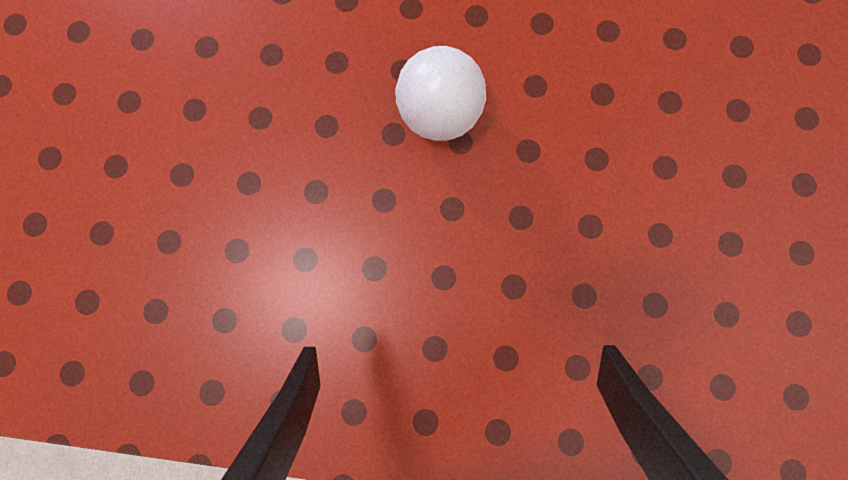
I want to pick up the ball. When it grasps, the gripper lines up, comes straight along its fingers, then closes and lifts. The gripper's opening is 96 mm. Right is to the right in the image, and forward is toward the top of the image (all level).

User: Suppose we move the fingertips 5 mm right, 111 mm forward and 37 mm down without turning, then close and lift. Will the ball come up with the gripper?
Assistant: Yes

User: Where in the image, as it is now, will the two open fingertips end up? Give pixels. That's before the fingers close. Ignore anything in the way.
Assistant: (356, 101) and (570, 99)

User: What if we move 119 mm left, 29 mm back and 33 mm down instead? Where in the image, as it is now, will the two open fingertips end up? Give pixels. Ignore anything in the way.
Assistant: (45, 426) and (278, 426)

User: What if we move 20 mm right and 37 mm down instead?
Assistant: (386, 353) and (615, 352)

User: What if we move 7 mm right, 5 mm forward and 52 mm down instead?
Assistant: (361, 337) and (572, 336)
